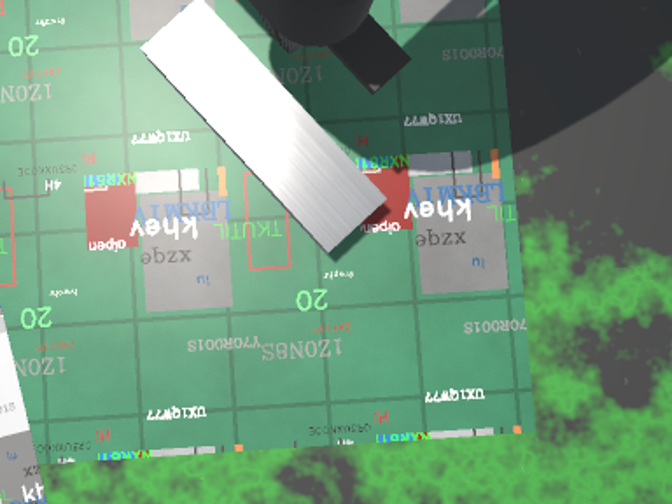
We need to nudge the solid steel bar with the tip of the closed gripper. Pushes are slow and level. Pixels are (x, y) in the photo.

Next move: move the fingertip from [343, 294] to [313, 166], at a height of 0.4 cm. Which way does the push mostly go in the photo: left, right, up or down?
up

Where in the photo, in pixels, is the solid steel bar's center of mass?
[263, 127]

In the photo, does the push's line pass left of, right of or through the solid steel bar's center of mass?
Right of it

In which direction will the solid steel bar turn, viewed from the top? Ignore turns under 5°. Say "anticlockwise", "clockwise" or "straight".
anticlockwise
